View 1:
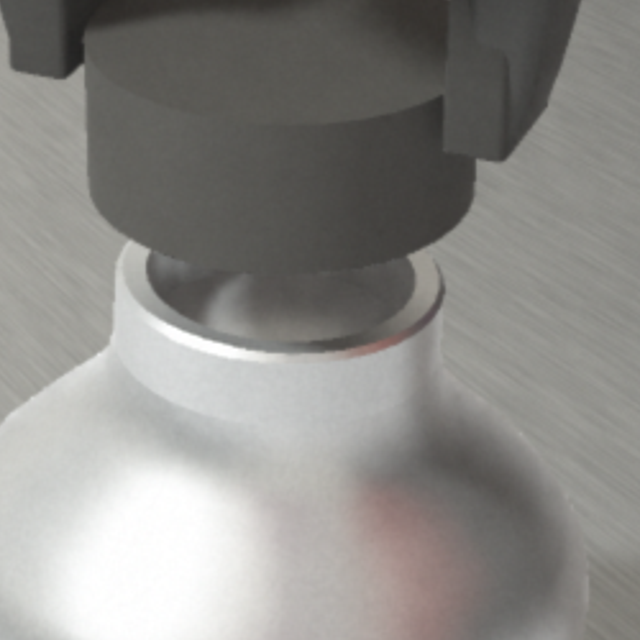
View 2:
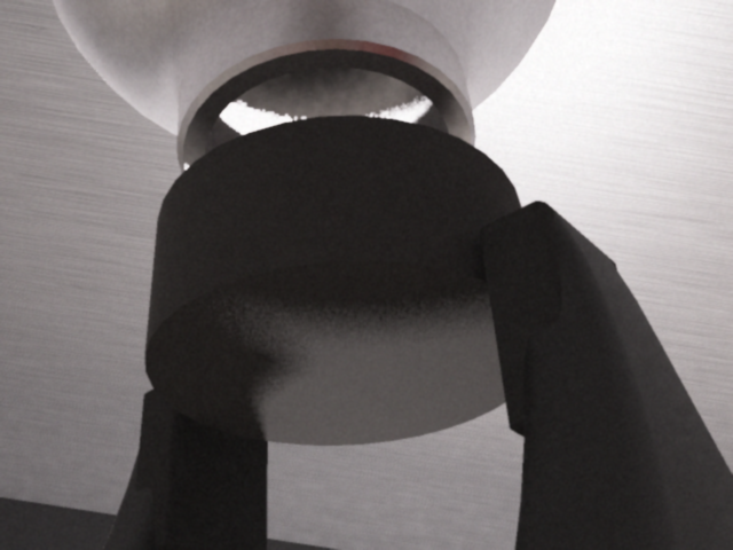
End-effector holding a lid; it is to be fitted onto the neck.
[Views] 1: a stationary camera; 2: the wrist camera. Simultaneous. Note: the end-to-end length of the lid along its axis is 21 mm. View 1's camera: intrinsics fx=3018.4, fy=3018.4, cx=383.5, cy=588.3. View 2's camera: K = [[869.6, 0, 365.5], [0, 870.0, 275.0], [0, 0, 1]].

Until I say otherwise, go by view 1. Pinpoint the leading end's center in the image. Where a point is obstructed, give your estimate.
[282, 184]

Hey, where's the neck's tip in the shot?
[281, 271]

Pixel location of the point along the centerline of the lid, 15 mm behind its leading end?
[283, 78]

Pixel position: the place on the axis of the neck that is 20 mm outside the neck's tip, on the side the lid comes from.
[288, 137]

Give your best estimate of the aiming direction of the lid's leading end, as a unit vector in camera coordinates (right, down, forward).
[-0.03, 0.83, 0.56]

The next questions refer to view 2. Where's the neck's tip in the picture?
[328, 160]

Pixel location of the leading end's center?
[341, 238]

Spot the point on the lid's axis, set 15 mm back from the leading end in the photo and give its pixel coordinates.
[345, 332]

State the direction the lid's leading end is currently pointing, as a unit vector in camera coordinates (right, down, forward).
[-0.05, -0.84, 0.54]

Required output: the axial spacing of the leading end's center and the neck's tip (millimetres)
14

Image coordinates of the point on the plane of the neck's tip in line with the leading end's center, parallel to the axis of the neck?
[334, 164]

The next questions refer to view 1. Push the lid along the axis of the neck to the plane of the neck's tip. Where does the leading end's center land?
[276, 276]

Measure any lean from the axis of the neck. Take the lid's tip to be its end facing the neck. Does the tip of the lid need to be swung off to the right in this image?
No.

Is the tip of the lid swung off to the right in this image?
Yes.

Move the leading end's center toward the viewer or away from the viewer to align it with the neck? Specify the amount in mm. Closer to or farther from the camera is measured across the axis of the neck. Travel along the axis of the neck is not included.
1 mm away

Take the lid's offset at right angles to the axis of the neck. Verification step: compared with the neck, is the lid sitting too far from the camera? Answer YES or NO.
NO

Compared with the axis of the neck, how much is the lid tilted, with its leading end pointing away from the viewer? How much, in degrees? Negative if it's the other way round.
-1.1

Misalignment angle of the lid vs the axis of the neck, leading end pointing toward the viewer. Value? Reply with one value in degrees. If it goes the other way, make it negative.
+1.1

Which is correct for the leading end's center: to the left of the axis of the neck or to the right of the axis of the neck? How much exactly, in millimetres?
1 mm left

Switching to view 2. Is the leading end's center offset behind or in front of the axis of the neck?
Behind
